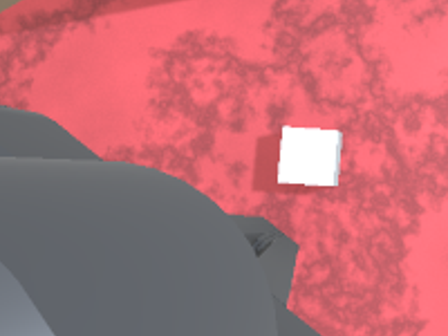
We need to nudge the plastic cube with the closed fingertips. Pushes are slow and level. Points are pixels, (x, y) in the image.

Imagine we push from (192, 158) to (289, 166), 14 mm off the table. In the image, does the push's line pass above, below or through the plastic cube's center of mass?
Below it

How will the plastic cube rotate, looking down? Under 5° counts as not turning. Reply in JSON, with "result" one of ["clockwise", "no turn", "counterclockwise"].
{"result": "counterclockwise"}
